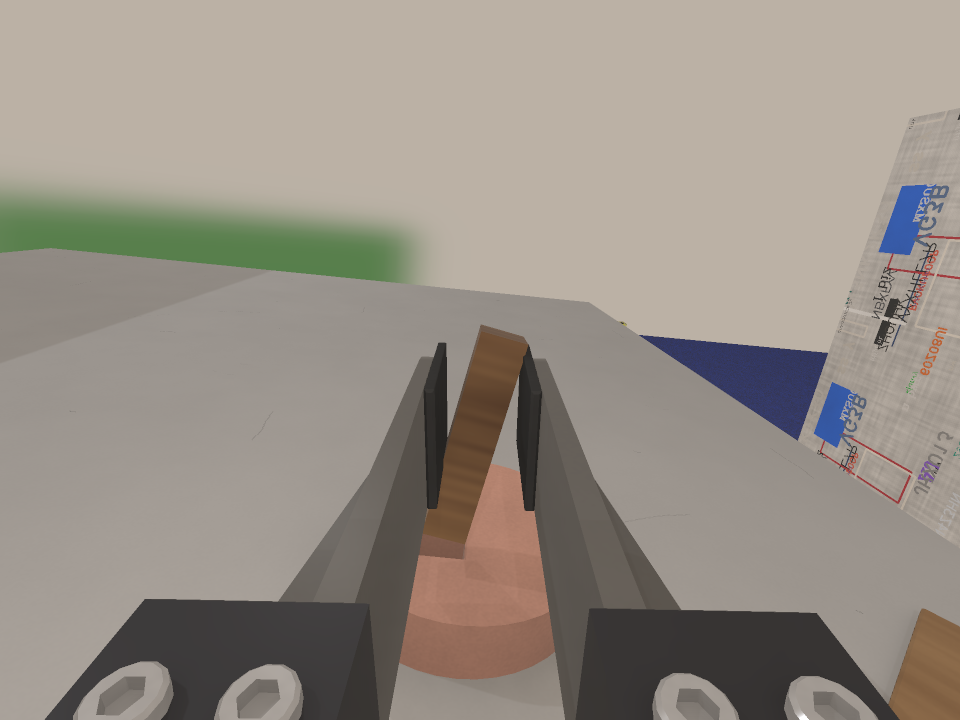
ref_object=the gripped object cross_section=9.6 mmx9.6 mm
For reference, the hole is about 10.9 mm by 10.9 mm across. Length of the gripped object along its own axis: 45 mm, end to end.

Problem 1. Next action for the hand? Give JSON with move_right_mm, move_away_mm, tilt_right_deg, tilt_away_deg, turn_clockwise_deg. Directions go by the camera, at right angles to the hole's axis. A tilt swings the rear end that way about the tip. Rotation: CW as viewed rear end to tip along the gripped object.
{"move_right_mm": -0.2, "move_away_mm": 4.3, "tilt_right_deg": -10, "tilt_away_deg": -5, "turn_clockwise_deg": 0}

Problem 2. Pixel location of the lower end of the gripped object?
[444, 526]

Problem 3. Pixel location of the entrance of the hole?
[442, 539]

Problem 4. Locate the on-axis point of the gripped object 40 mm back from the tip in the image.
[496, 358]

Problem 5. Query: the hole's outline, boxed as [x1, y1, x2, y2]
[416, 523, 466, 558]

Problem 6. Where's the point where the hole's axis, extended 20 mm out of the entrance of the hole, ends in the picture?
[450, 465]

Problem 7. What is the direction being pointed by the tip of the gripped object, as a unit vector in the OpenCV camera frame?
[-0.28, 0.94, 0.20]

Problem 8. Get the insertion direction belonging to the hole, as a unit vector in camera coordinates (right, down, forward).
[-0.11, 0.95, 0.30]

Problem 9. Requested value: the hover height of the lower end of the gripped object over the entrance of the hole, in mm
7.1 mm

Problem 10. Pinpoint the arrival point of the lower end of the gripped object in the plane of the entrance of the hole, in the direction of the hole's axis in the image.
[442, 552]

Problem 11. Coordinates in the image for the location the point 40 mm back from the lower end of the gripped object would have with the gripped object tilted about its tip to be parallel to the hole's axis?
[462, 356]

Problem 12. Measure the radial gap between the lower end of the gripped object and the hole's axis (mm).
4.3 mm
